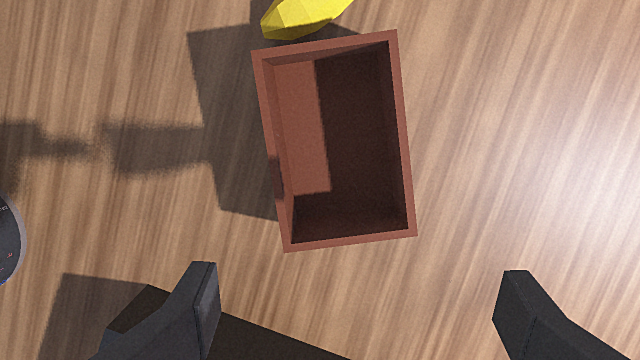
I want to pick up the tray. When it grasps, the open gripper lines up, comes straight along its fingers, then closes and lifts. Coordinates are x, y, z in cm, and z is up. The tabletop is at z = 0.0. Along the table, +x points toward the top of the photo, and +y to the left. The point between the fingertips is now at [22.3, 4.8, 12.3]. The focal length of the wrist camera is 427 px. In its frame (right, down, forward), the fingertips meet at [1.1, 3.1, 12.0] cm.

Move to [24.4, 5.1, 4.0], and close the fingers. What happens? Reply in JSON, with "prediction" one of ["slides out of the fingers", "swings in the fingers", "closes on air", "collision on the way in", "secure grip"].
{"prediction": "secure grip"}

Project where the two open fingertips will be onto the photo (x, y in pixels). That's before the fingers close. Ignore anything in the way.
[255, 165] and [423, 170]
